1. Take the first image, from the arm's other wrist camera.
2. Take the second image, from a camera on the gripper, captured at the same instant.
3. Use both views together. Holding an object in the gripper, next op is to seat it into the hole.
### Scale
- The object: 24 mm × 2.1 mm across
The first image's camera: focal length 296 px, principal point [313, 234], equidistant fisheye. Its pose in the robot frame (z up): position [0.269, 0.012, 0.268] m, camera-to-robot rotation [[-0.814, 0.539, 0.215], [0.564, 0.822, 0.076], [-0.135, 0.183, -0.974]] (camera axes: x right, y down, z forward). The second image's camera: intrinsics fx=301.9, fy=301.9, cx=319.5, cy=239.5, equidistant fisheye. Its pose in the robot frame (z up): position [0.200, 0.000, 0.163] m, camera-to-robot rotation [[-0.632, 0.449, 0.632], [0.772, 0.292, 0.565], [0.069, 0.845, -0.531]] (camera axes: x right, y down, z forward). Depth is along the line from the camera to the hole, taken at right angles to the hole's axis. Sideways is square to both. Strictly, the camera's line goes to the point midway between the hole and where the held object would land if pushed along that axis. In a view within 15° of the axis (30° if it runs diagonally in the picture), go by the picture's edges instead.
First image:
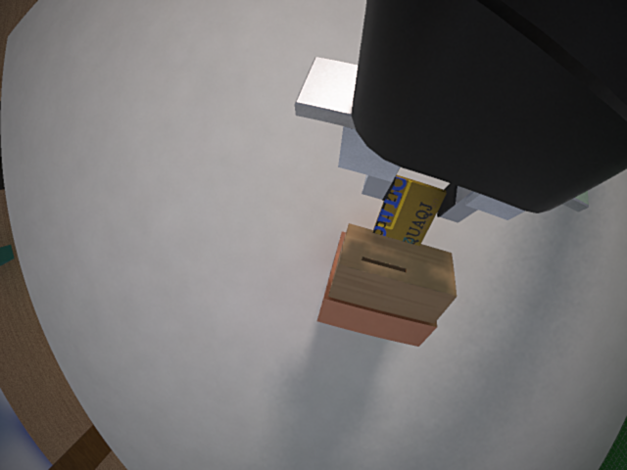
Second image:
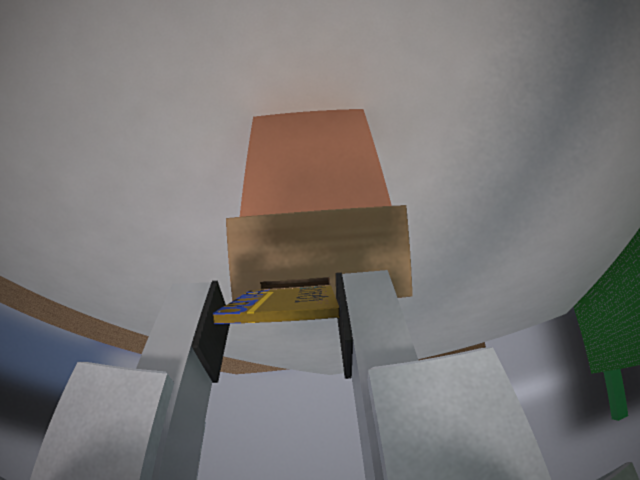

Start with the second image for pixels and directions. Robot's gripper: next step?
It's lined up and straight, so guide it straight in.
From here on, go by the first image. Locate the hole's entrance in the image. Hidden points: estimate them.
[384, 264]
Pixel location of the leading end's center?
[396, 238]
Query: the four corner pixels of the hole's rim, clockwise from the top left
[362, 256], [406, 268], [406, 272], [361, 260]
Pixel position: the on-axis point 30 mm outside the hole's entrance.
[404, 221]
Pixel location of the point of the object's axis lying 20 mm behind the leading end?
[410, 205]
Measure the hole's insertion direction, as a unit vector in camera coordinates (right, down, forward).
[-0.14, 0.72, 0.68]
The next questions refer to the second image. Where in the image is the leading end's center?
[289, 291]
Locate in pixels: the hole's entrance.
[294, 283]
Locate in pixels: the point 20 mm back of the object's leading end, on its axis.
[281, 304]
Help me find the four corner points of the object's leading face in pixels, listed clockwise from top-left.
[248, 290], [331, 285], [331, 292], [249, 297]
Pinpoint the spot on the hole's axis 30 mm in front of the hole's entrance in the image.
[286, 298]
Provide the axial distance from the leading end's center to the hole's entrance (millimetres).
19.2
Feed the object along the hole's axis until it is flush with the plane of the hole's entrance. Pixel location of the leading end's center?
[294, 283]
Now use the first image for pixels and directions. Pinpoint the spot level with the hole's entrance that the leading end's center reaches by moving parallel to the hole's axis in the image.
[384, 264]
